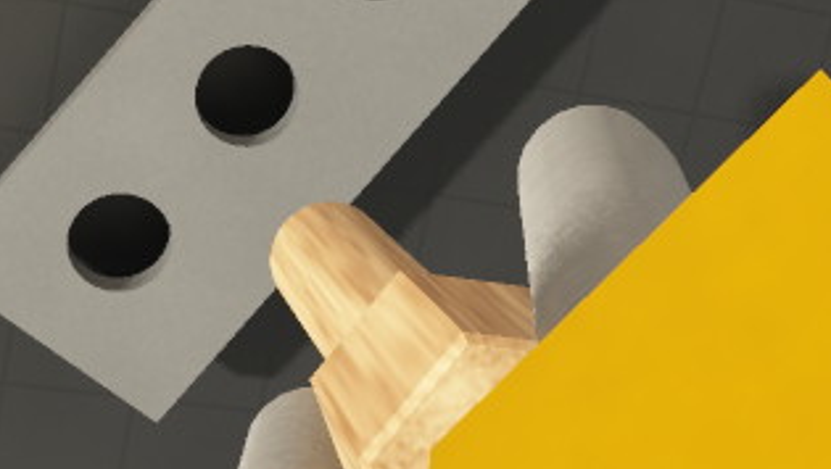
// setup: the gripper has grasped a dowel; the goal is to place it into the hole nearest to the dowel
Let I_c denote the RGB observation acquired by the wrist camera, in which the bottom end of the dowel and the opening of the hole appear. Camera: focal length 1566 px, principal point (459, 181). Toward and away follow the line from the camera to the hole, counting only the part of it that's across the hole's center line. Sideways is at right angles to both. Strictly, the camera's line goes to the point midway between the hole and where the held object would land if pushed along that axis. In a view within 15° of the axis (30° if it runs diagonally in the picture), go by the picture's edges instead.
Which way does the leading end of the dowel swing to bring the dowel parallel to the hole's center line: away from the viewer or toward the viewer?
toward
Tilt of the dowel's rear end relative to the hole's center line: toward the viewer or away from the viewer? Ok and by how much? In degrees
toward, 5°
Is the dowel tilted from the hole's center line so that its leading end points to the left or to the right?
left
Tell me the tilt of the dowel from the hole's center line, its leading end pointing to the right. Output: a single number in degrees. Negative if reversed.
-4
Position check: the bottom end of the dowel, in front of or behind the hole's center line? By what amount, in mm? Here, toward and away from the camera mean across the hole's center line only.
behind, 3.1 mm
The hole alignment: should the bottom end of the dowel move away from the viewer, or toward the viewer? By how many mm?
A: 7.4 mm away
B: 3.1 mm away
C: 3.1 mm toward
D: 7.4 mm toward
C
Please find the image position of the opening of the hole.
(247, 96)
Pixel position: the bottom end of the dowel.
(328, 258)
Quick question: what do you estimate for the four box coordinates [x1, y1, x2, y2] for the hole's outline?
[195, 45, 299, 146]
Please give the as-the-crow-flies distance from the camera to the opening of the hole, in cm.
18.5 cm
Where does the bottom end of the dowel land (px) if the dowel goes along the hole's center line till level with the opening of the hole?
(262, 118)
